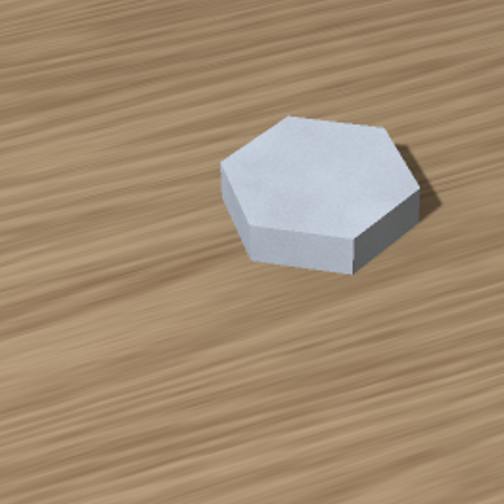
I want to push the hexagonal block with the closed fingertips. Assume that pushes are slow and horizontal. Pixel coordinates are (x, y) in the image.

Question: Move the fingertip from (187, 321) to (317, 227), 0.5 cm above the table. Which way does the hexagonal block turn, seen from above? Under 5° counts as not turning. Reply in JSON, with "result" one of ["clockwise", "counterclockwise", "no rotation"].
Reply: {"result": "counterclockwise"}
